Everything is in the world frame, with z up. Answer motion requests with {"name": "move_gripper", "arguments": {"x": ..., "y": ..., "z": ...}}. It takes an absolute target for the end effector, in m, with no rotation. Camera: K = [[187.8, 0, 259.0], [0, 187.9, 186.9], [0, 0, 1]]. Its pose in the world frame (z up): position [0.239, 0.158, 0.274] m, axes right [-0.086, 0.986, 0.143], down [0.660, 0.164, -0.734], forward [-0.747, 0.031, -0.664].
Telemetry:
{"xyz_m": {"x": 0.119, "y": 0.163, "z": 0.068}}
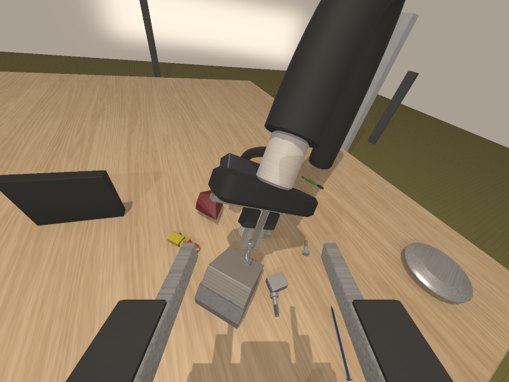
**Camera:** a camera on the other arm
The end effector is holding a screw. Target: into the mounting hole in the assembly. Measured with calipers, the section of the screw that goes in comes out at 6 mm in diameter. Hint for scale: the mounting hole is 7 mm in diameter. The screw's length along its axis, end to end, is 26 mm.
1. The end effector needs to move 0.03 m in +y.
{"name": "move_gripper", "arguments": {"x": 0.119, "y": 0.193, "z": 0.068}}
